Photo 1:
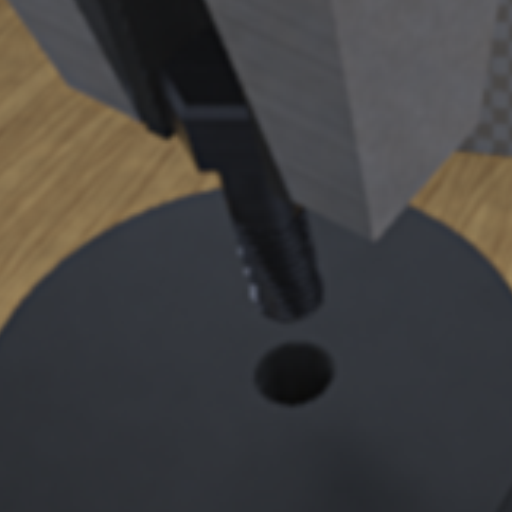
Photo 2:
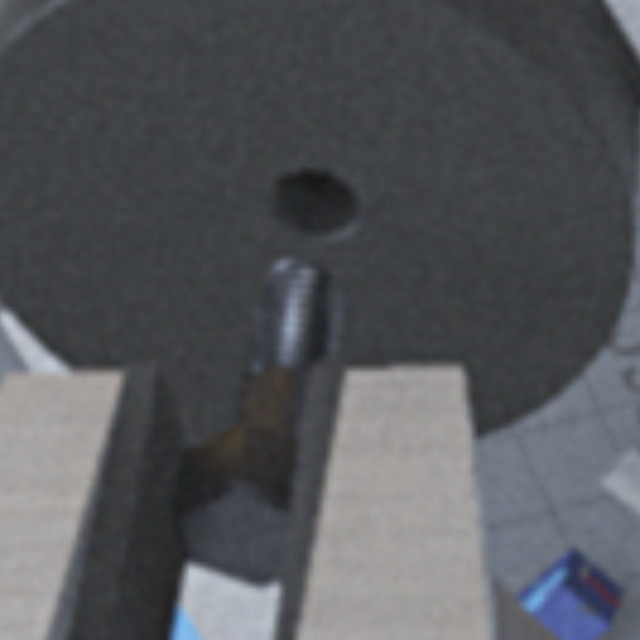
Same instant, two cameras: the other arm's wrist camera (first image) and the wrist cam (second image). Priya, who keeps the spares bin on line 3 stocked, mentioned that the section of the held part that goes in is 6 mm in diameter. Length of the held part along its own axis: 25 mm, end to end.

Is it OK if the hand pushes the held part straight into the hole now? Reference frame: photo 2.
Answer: No. Shift the held part 1 mm to the left and 1 mm further from the camera. Then slide it straight in.
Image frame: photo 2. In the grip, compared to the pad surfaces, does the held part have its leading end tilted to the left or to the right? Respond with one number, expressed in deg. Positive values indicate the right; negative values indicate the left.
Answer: 2
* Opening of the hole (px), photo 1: x=294, y=373
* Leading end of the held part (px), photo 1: x=291, y=297
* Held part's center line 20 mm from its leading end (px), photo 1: x=241, y=115
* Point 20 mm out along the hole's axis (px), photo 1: x=249, y=222
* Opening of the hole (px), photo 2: x=315, y=205
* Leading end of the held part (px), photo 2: x=308, y=287
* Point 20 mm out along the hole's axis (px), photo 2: x=277, y=399
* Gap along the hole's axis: 10 mm
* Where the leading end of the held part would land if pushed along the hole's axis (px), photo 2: x=325, y=193
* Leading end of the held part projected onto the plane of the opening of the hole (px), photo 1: x=311, y=369
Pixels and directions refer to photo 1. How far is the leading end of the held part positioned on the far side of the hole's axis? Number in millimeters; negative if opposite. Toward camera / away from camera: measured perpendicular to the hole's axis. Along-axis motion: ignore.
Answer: 0
